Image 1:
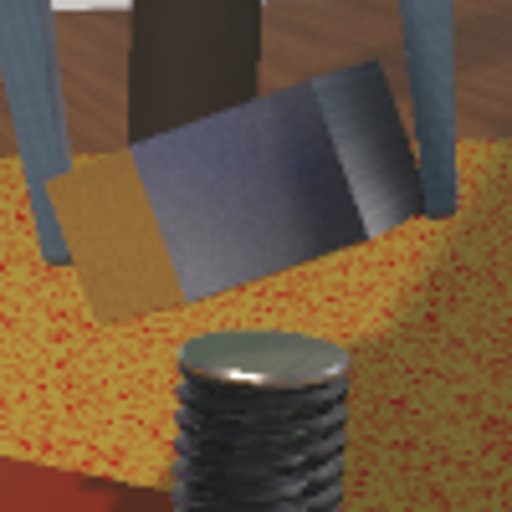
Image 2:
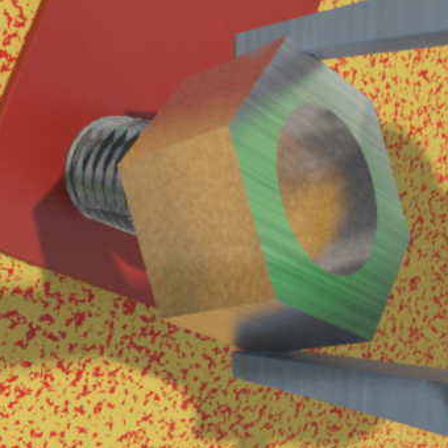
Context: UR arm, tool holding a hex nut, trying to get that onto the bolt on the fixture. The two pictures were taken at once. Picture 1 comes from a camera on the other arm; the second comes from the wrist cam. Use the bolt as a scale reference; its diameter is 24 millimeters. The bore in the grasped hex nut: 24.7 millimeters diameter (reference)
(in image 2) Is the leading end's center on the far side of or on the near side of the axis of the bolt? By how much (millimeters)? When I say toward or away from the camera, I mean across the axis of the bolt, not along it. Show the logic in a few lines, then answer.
Image 2: leading end at [220, 218], bolt at [229, 200]
Image 1: leading end at [263, 269], bolt at [263, 351]
Let g be the gap along the axis, d the offset away from image 2's camera, and s the offset downward in image 2
s ≈ 3.3 mm
In image 2 it looks -0.6 mm out along the axis: 0.68 g + 0.74 d - 0.01 s = -0.6
In image 1 it looks 10.6 mm out along the axis: 0.96 g + 0.28 d - 0.07 s = 10.6
Solving: g = 15.7 mm, d = -15.2 mm
Answer: Near side, 15.2 mm
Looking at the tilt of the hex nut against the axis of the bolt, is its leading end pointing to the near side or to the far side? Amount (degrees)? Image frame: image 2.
Near side, 5 deg
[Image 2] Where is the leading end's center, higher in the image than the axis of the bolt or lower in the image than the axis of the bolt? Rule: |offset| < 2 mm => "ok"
Lower
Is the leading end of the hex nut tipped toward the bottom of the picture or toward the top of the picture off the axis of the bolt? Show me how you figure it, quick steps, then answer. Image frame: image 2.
Leading end at [220, 218]
20 mm back along its center line: [328, 189]
If it were straight, that would be at [313, 246]
The difference has a component of 59.0 px toward the top of the picture
At about 7.23 px/mm, that's 59.0 / 7.23 = 8.2 mm
Its tail end leans asin(8.2 / 20) = 24° that way, so its leading end points toward the bottom of the picture
Answer: Down
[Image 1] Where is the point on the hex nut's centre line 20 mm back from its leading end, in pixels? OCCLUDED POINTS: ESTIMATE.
[208, 124]
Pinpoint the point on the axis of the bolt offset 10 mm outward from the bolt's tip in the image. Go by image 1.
[266, 281]
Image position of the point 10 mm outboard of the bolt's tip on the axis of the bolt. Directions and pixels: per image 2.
[266, 210]
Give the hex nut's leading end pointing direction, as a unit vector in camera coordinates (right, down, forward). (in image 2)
[-0.71, 0.19, 0.68]
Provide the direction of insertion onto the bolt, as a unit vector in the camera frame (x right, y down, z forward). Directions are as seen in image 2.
[-0.60, -0.21, 0.77]
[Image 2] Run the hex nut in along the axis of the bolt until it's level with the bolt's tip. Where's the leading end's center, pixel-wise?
[160, 200]
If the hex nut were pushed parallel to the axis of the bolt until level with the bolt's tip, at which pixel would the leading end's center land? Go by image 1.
[257, 385]
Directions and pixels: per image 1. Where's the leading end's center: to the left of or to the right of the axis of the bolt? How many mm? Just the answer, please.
Left, 0.5 mm
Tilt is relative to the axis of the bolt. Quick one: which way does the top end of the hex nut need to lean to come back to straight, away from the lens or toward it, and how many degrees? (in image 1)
Toward the lens, 11°
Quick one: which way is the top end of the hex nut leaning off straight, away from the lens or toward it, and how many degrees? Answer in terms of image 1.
Away from the lens, 11°
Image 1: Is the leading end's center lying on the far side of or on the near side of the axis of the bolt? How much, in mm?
Near side, 15.7 mm
